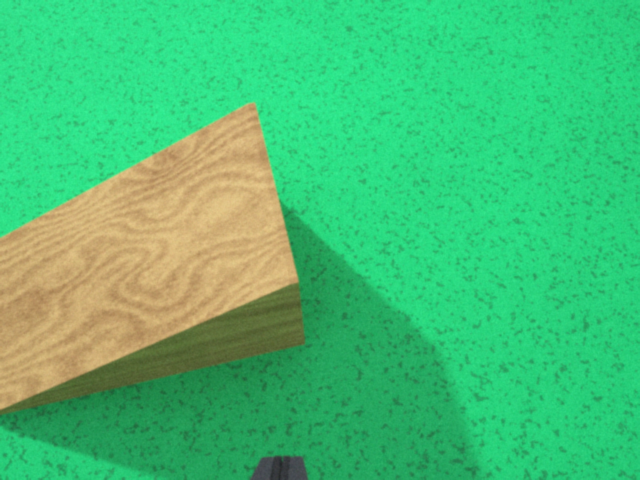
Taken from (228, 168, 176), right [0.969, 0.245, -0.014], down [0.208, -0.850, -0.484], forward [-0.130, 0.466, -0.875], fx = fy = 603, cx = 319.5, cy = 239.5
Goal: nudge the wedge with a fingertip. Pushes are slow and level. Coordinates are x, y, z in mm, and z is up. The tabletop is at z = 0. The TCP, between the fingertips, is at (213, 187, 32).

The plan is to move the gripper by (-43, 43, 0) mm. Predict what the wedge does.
It slides along with almost no turn.

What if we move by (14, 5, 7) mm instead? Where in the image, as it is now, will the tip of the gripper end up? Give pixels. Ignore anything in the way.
(347, 449)

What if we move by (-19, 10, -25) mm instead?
(232, 425)

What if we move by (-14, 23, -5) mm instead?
(256, 360)
